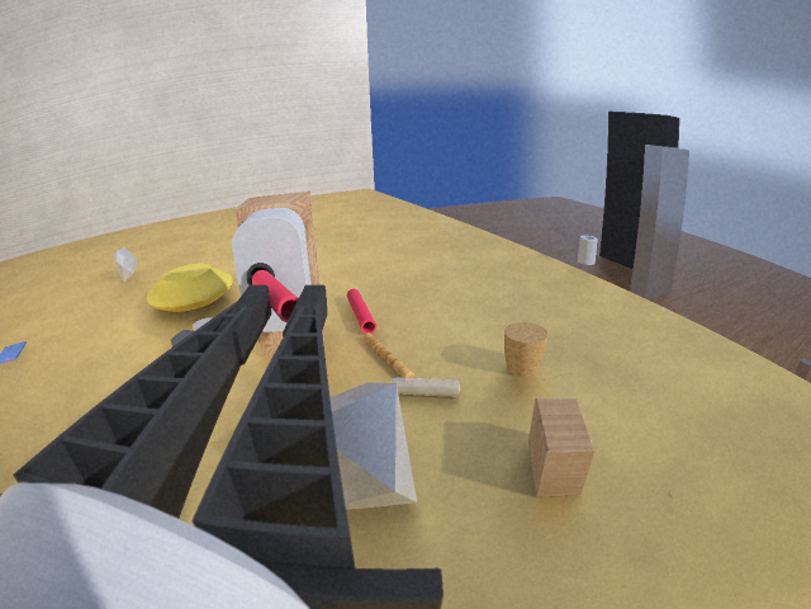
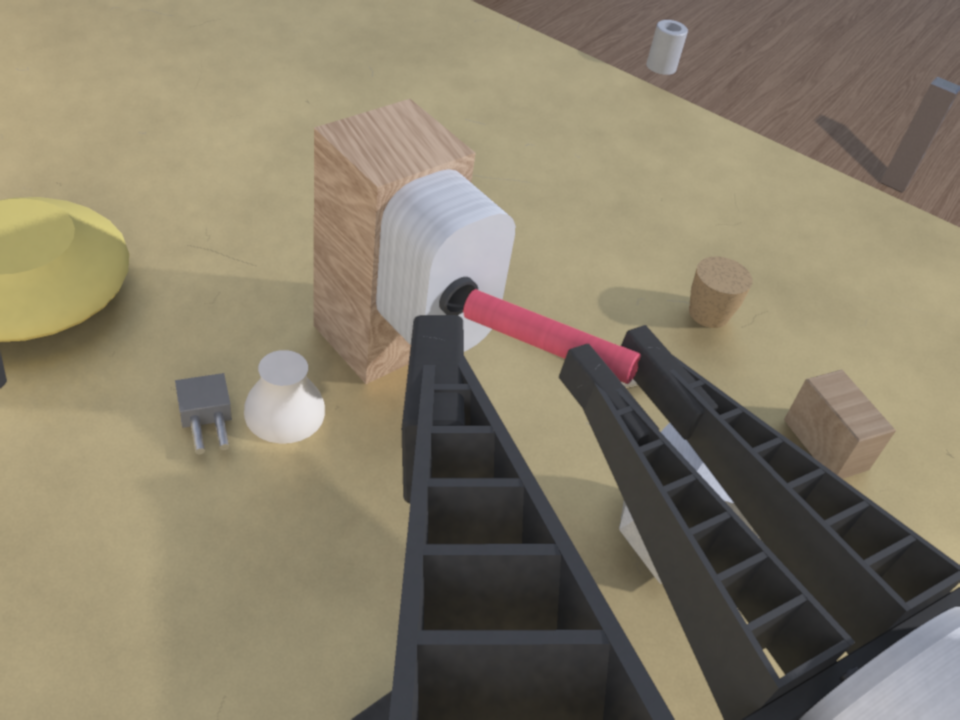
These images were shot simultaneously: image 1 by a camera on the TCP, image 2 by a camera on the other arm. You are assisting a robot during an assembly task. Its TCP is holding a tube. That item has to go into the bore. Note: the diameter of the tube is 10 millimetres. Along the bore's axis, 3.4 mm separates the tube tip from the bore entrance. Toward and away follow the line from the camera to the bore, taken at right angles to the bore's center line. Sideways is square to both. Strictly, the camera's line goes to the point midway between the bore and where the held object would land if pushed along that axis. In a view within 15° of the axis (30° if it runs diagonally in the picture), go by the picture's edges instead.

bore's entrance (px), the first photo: (260, 278)
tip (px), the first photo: (262, 280)
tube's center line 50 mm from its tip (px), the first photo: (286, 305)
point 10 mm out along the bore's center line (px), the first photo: (256, 285)
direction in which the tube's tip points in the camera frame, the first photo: [-0.49, -0.24, 0.84]
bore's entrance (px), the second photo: (461, 299)
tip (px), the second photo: (471, 304)
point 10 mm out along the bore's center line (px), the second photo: (480, 317)
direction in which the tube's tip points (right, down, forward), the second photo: [-0.86, -0.37, 0.35]
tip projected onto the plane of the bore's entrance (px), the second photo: (465, 297)
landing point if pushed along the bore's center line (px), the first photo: (263, 278)

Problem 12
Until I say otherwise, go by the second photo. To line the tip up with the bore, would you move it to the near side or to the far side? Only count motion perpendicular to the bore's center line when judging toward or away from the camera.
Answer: near side

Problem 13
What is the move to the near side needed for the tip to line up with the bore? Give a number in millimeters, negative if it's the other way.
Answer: 1.1

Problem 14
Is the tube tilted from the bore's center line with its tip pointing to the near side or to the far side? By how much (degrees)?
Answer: near side, 8 degrees

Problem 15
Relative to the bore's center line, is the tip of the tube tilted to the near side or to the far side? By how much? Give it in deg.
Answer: near side, 8 degrees

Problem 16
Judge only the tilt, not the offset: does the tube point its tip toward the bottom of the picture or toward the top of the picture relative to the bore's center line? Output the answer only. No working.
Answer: down

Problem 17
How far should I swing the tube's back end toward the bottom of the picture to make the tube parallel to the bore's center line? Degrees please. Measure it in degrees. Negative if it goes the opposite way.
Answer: 20

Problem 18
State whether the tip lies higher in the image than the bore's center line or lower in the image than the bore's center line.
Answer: higher

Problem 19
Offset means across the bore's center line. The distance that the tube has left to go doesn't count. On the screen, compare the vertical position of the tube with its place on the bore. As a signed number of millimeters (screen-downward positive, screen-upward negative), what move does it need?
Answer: +1.1 mm
